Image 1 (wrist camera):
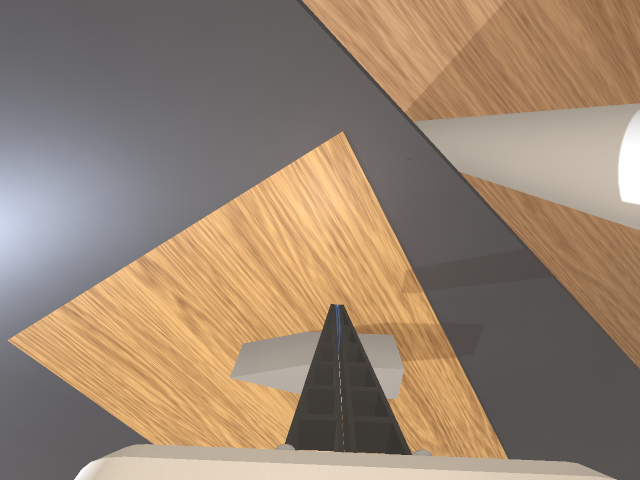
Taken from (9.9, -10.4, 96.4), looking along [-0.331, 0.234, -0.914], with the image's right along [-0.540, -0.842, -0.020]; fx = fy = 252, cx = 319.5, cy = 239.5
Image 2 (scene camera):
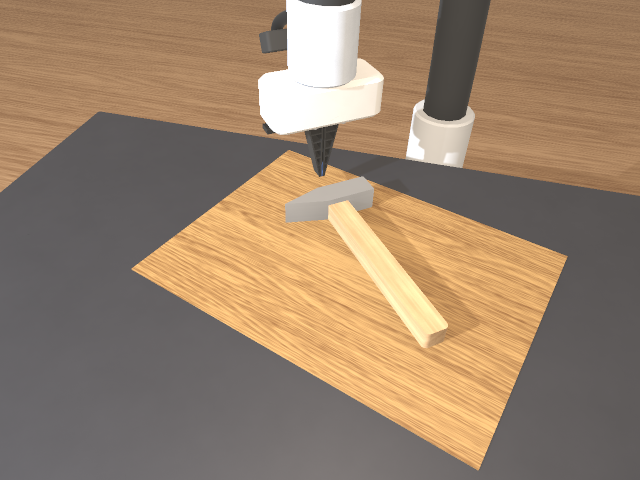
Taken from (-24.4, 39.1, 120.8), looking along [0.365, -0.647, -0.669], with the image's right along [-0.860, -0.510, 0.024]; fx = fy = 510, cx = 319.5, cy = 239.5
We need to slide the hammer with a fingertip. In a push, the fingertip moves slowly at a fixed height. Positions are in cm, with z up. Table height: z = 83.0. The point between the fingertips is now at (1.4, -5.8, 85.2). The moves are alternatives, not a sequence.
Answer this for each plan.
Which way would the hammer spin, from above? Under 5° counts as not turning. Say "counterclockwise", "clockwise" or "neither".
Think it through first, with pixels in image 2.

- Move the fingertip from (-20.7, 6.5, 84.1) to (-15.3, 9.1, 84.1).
Center of mass: (340, 206)
Path: (456, 321) to (391, 316)
Looking along the push, its line passes 15.5 cm left of the center of mass.
Pushing on the left turns it clockwise.
Answer: clockwise

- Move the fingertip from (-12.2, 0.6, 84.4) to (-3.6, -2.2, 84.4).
Center of mass: (340, 206)
Path: (399, 248) to (340, 207)
Looking along the push, its line passes 0.1 cm left of the center of mass.
The fingertip meets that side 74° from head-on, so it slides along it, and the force ends up left of the center of mass.
That turns it clockwise.
Answer: clockwise

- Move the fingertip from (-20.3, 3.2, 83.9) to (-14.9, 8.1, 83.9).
Center of mass: (340, 206)
Path: (463, 297) to (392, 308)
Looking along the push, its line passes 15.4 cm left of the center of mass.
Pushing on the left turns it clockwise.
Answer: clockwise
